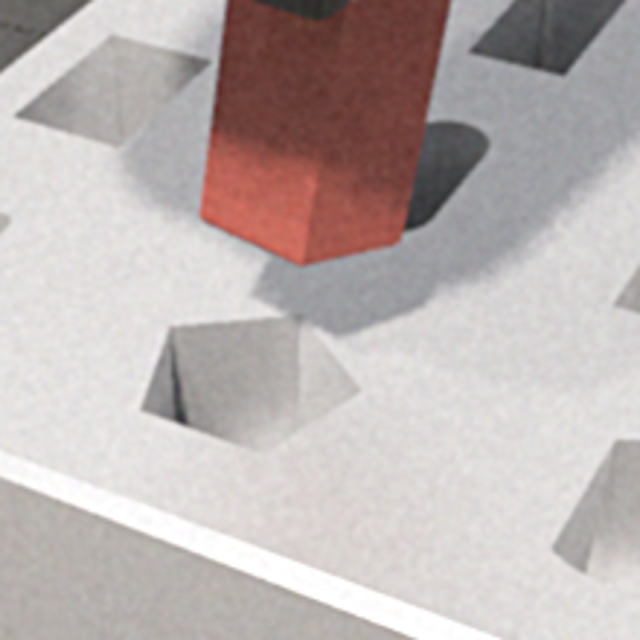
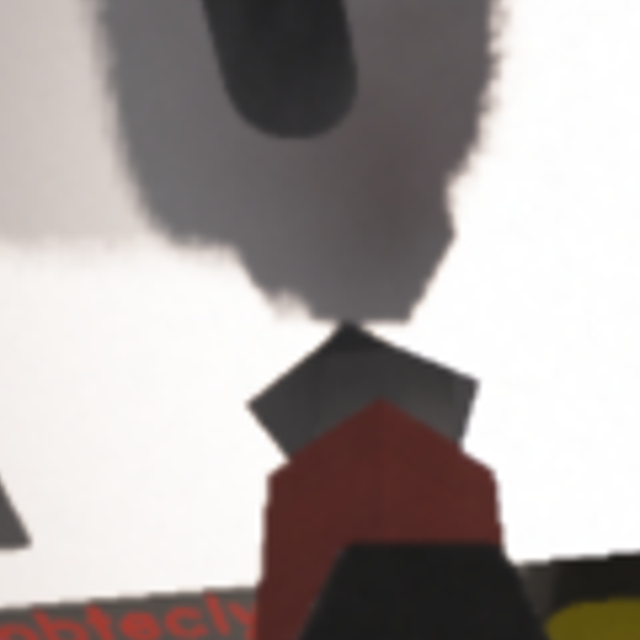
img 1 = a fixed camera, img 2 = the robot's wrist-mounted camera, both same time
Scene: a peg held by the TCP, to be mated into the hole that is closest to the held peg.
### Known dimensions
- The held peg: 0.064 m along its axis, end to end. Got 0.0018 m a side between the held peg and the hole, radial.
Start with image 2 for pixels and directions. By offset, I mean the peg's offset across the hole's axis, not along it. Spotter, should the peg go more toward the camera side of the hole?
No
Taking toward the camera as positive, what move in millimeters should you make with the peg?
-7.9 mm
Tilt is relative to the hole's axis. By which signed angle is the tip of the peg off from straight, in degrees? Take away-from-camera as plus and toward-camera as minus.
+11°
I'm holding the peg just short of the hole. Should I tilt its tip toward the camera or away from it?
Toward the camera.
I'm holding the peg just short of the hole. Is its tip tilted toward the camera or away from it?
Away from the camera.
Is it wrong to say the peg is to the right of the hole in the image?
No
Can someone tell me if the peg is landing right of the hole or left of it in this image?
It's landing right of it.
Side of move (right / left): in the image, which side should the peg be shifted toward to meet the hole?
Left
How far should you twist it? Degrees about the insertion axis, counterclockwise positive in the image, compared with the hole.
+8
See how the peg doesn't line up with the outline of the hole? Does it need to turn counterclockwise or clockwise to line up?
counterclockwise
